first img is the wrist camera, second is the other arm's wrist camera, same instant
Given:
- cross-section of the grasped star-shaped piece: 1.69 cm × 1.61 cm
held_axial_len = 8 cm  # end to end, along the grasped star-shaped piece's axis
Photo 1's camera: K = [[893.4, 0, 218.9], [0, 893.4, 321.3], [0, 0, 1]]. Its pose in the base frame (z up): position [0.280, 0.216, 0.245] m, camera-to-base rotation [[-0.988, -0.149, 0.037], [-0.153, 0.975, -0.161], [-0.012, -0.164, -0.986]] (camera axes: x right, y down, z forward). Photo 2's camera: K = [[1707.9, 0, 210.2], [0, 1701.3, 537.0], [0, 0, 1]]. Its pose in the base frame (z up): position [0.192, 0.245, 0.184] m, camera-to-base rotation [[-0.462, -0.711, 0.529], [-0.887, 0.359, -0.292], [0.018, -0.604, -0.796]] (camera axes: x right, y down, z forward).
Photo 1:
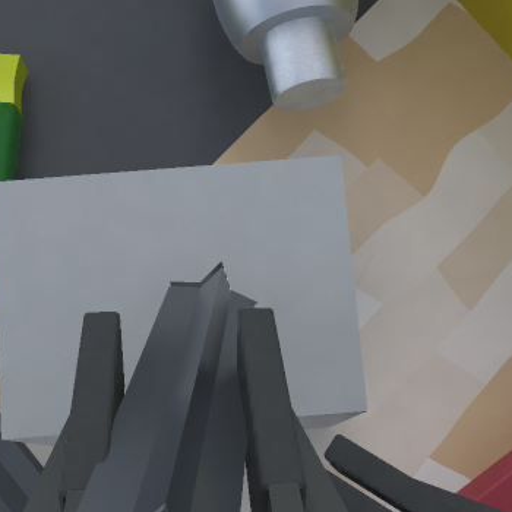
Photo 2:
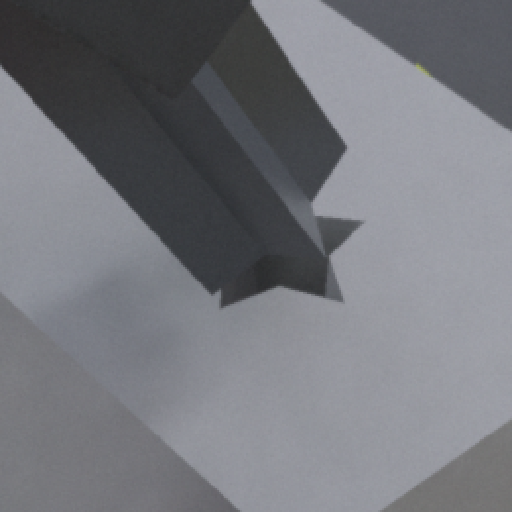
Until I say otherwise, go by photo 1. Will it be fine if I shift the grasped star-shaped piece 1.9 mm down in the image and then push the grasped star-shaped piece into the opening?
Not yet. That move goes the wrong way. Tilt the grasped star-shaped piece's upper end 4° right and 30° up in the image, pivoting on its lower end. Twist it 2° counterclockwise, as seen from its upper end. Shift the grasped star-shaped piece 1.9 mm up in the image. Then slide it straight in.
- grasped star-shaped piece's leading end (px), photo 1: [210, 310]
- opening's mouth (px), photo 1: [210, 306]
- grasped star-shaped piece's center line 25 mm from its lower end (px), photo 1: [197, 364]
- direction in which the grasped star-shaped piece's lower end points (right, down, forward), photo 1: [0.07, -0.34, 0.94]
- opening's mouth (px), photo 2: [273, 246]
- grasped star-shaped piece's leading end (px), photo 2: [260, 208]
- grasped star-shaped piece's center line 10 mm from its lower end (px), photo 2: [211, 146]
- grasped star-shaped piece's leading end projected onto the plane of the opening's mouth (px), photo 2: [257, 256]
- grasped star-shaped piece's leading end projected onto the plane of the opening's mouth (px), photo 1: [211, 316]
